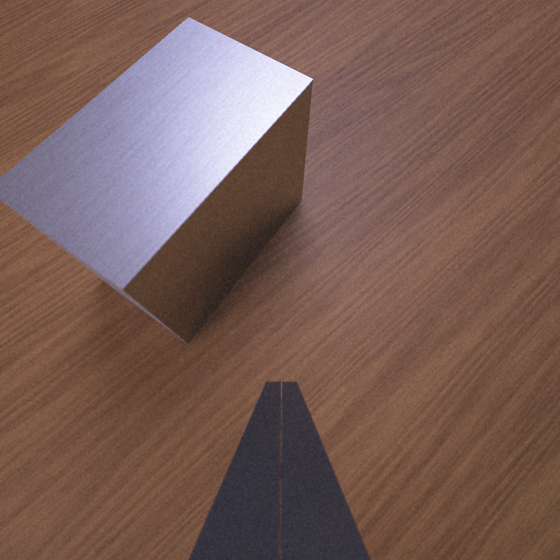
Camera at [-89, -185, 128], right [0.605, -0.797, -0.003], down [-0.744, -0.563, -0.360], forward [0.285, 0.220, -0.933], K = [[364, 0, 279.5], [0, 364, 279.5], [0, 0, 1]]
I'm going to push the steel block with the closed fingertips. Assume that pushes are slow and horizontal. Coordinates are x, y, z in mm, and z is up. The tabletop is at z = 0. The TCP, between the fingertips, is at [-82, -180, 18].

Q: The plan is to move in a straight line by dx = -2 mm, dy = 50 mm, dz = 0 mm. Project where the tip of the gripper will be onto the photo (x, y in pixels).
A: [152, 294]

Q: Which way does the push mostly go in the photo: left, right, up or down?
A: left

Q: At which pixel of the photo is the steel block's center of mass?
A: [188, 196]

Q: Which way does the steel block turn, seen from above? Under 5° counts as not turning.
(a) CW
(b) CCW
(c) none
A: a
